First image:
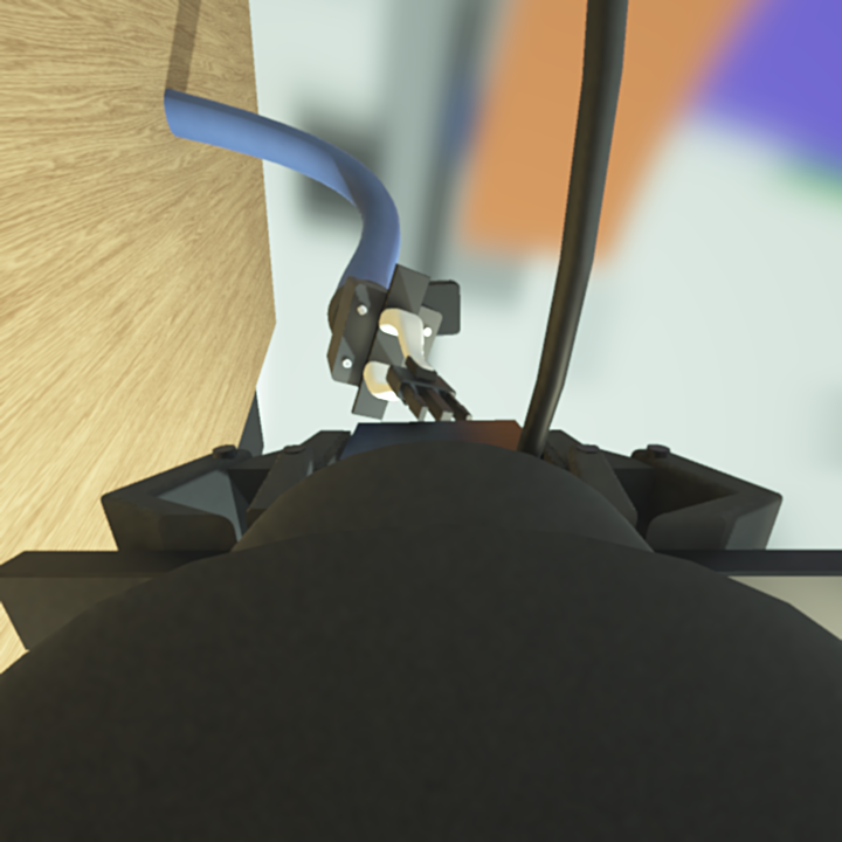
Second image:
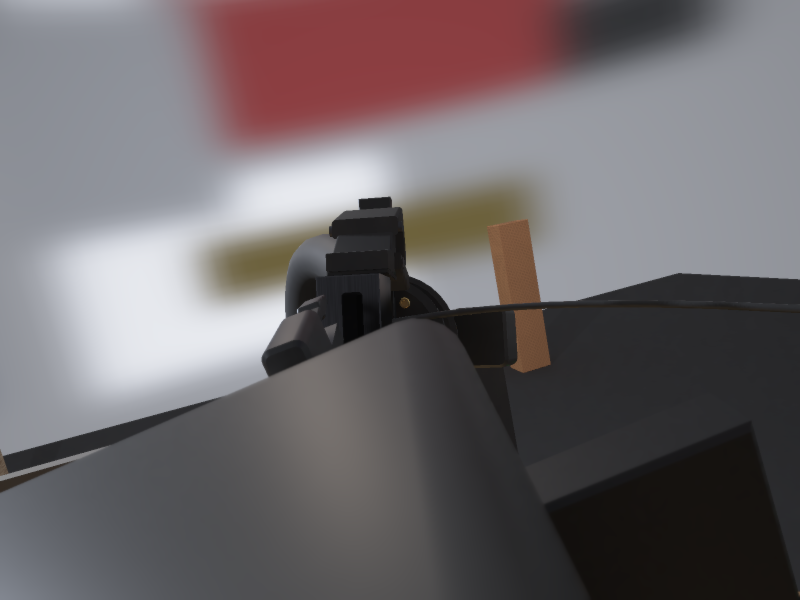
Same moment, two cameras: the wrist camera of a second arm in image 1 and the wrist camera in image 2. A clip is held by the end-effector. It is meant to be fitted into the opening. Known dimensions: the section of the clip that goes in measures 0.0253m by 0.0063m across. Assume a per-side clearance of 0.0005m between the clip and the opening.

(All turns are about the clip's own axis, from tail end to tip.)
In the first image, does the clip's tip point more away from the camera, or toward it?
Toward

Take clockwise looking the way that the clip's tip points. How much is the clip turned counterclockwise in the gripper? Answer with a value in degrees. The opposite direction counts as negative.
-3

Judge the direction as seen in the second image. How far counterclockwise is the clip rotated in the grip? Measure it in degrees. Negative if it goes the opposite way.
-3
